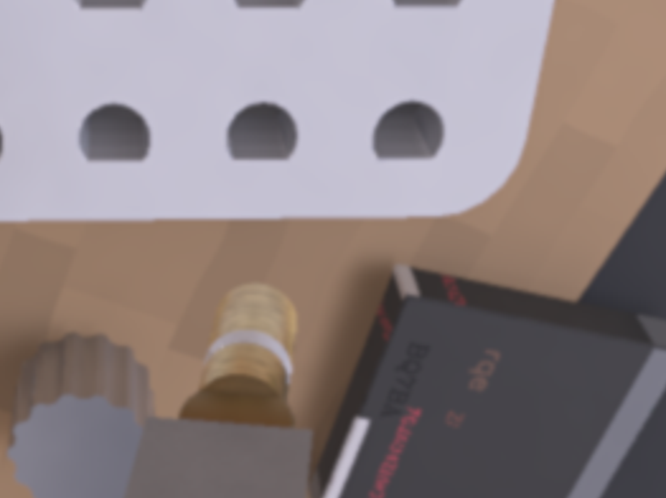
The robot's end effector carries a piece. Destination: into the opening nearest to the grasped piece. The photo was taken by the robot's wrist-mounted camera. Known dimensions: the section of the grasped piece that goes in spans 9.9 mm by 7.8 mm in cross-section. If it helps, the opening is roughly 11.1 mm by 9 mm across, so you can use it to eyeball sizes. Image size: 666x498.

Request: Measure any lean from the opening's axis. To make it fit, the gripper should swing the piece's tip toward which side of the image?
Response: Left
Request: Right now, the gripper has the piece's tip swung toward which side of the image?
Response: Right
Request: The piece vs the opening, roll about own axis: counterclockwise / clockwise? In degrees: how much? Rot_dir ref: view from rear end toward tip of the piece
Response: Clockwise, 0.3 degrees
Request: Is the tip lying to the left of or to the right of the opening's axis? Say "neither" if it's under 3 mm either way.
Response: Left
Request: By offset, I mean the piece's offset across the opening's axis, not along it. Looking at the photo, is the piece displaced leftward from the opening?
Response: Yes
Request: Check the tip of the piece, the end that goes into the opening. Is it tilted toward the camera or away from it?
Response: Away from it
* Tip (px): [256, 319]
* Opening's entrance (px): [261, 138]
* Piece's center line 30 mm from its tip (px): [231, 458]
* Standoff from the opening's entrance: 55 mm
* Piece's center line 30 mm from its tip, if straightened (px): [278, 465]
